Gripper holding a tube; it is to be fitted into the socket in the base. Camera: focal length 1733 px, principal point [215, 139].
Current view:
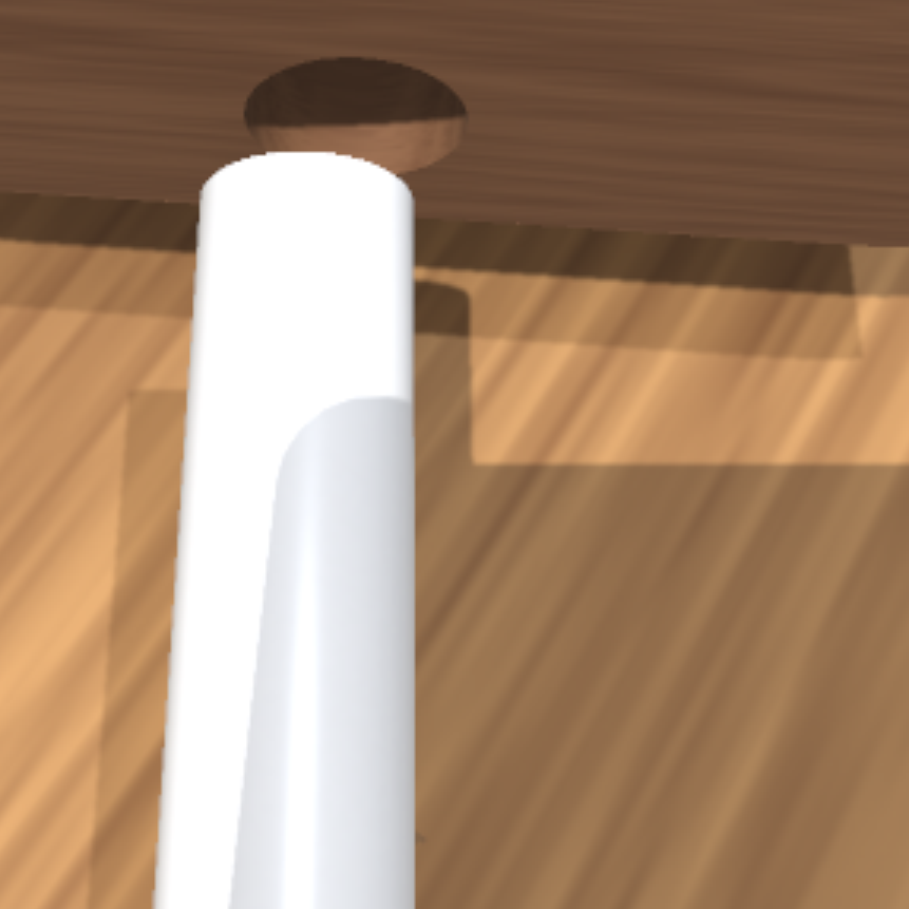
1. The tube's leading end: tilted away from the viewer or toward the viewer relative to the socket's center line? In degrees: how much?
Toward, 1.5°

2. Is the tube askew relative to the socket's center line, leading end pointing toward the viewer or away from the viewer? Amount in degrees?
Toward, 1.5°

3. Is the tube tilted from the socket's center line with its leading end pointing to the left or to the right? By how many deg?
Left, 1.5°

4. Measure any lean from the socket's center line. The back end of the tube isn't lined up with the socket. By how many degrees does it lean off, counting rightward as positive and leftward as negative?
+1.5°

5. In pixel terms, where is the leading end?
[306, 204]

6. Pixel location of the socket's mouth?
[355, 120]

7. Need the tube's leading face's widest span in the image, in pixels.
212 px

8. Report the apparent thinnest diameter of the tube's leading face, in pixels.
99 px

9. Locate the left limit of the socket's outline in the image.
[244, 114]

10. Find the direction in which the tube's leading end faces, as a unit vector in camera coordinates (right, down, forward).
[0.05, -0.87, 0.50]

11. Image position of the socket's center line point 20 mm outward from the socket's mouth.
[342, 383]

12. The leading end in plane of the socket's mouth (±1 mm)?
No

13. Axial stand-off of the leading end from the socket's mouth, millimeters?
7 mm

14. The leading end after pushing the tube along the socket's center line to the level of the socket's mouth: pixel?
[311, 118]
